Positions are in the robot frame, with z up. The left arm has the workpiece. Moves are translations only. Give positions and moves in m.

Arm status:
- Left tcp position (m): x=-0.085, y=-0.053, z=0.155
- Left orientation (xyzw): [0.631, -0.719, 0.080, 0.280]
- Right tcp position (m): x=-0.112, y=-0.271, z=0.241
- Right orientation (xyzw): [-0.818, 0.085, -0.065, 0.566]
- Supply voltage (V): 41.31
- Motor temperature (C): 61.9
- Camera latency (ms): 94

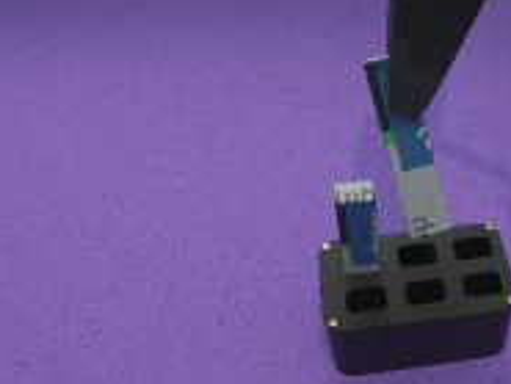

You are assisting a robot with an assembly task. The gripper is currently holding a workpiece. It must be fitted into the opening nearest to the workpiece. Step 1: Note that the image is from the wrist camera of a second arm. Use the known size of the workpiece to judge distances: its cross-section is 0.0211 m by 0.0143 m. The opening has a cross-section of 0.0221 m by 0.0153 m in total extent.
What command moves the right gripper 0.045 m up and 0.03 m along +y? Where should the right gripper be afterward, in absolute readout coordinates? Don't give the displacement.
x=-0.112, y=-0.241, z=0.286
